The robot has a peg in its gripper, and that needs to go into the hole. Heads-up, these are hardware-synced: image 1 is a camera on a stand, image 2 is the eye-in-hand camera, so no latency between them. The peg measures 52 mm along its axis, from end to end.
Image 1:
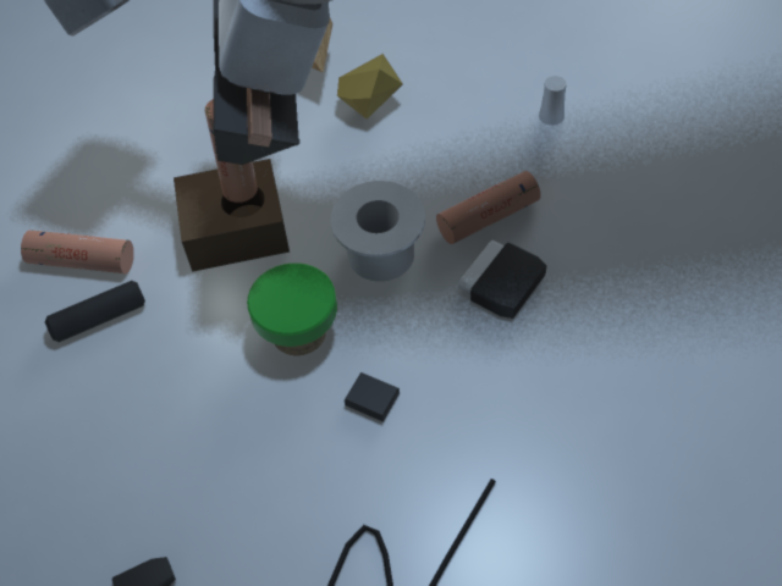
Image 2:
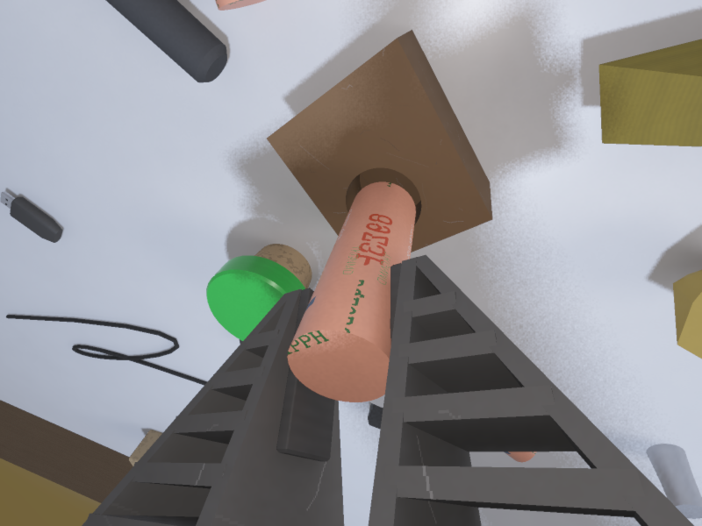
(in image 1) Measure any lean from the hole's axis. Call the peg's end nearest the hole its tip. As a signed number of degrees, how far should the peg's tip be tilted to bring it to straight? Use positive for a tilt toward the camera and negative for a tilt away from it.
-3°

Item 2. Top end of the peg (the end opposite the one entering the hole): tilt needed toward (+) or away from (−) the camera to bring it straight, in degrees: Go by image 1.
3°

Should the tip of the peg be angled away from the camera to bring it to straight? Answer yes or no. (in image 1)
yes

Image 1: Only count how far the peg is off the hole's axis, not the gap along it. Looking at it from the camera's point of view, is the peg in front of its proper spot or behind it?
behind

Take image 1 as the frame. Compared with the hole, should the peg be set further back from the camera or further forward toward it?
Further forward

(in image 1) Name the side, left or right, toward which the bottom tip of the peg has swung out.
left
